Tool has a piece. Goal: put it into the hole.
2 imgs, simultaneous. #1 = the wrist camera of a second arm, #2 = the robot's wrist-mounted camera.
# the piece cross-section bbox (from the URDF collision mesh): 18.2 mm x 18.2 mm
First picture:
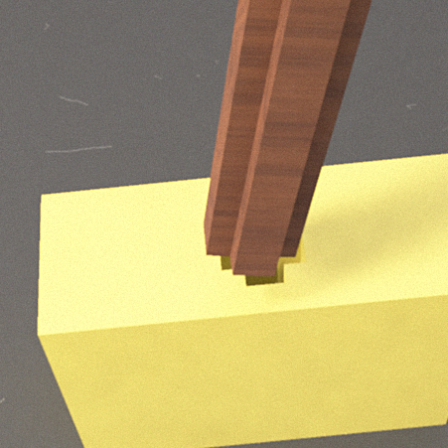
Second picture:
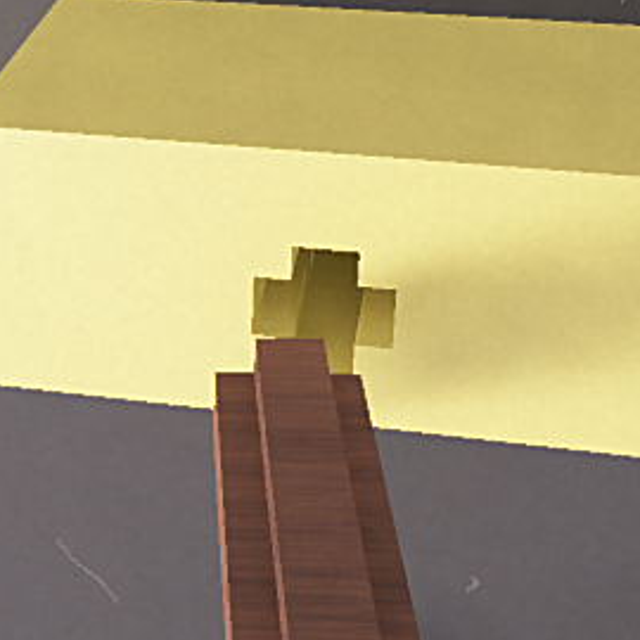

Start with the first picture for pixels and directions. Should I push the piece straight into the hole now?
Not yet. Swing the piece's tail end 10.4° to the left, pivoting on its leading end. Move the piece 3 mm to the right and 7 mm further from the camera. Then push it straight in.
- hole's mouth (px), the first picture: (261, 250)
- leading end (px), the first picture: (248, 243)
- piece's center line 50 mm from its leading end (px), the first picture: (295, 36)
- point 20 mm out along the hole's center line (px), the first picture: (259, 187)
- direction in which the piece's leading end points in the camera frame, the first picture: [-0.12, 0.53, 0.84]
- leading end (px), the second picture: (285, 397)
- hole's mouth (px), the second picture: (322, 312)
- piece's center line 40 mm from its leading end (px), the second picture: (311, 588)
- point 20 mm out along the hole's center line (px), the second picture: (306, 388)
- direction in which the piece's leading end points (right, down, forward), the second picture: [0.07, -0.38, 0.92]
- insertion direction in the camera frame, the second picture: [0.25, -0.38, 0.89]
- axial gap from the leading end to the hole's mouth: 11 mm
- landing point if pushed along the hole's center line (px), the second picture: (295, 355)
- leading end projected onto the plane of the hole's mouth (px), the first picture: (249, 277)
